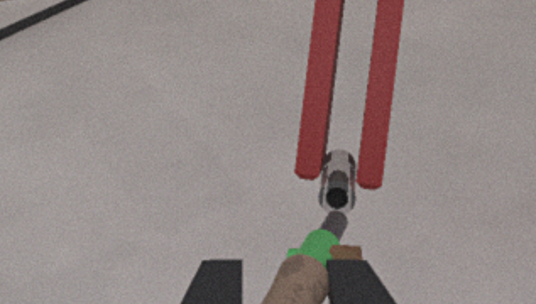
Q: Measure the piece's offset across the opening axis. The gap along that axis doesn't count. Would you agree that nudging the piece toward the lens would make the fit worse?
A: Yes

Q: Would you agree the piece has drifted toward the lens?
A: Yes

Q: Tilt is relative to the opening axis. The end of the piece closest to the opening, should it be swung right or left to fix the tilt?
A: It should be swung left.
